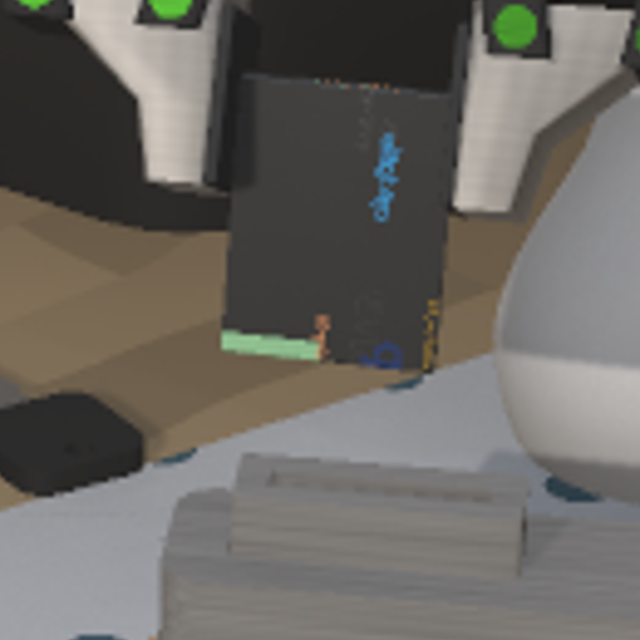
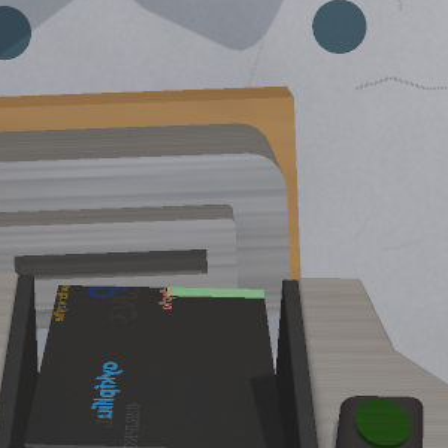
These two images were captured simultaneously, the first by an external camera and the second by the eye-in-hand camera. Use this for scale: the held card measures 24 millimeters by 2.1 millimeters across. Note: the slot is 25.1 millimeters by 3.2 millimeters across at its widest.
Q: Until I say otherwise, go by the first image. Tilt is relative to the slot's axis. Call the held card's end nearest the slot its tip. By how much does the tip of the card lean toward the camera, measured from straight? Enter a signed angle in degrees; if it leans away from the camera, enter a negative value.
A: 9°

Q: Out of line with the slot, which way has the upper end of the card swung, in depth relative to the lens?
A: Away from the lens

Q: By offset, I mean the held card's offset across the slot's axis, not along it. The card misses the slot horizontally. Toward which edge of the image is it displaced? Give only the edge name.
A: left

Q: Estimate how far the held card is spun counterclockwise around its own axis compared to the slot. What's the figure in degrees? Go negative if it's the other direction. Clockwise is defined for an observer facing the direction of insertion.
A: -3
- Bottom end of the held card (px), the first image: (327, 359)
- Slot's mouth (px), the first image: (380, 486)
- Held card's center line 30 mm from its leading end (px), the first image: (348, 101)
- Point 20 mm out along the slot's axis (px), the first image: (389, 328)
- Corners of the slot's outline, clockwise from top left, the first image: (271, 470), (493, 489), (491, 502), (268, 484)
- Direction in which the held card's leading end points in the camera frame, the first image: [-0.03, 0.94, 0.33]
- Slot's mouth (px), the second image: (110, 265)
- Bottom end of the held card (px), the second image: (160, 294)
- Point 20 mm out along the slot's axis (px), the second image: (102, 316)
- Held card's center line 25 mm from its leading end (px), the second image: (155, 415)
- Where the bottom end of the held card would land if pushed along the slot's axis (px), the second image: (161, 256)
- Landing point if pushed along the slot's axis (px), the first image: (321, 485)
